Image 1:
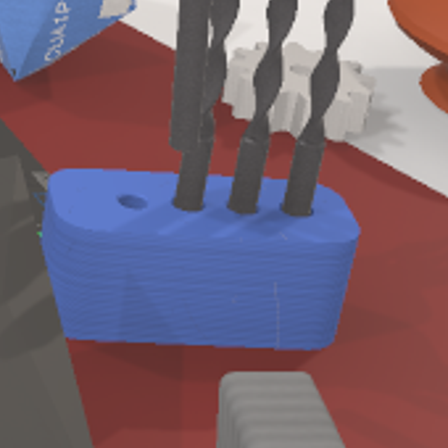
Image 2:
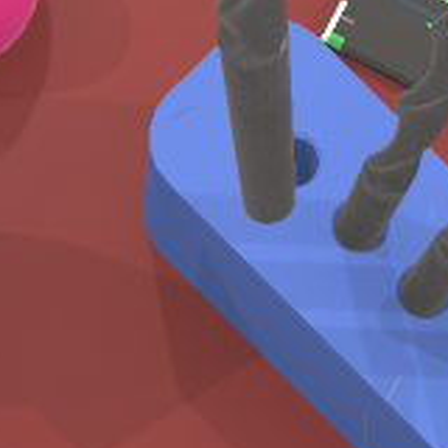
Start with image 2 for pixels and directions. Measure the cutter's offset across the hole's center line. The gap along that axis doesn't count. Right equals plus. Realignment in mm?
1.3 mm
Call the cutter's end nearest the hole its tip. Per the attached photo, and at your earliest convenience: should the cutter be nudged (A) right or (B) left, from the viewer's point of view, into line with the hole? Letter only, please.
A
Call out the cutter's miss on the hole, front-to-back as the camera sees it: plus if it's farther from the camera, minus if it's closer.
-12.8 mm
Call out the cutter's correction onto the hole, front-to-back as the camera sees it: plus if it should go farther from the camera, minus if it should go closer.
+12.8 mm
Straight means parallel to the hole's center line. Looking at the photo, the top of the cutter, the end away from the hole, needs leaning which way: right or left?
right
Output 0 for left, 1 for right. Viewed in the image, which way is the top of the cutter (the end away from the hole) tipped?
0
